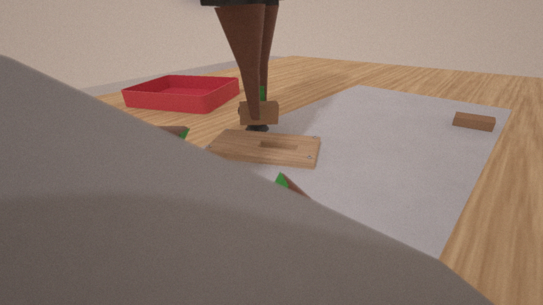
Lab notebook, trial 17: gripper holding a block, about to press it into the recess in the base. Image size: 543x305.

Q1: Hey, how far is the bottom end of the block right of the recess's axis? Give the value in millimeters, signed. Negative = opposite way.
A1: -18.4
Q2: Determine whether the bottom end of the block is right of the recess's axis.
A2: No
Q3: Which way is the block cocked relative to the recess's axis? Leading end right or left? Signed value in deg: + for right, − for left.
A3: -4
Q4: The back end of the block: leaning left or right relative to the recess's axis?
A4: Right
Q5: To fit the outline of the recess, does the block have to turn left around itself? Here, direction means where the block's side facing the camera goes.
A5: Yes
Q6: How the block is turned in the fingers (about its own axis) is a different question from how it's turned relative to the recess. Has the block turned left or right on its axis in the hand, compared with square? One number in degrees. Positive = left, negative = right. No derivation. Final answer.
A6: -24
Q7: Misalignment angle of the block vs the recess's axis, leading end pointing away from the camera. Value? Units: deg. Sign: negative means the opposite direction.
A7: 1
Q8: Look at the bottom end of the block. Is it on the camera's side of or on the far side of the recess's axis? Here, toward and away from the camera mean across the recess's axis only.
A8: Far side
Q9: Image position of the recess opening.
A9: (277,145)
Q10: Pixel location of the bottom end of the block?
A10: (258,122)
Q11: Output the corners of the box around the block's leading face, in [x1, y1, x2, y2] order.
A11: [240, 120, 277, 125]
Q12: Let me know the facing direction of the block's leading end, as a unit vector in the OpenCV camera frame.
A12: [-0.03, 0.87, 0.49]
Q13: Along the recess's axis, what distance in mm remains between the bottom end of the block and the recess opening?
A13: 21.5 mm
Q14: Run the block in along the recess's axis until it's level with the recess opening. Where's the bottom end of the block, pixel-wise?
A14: (259,141)
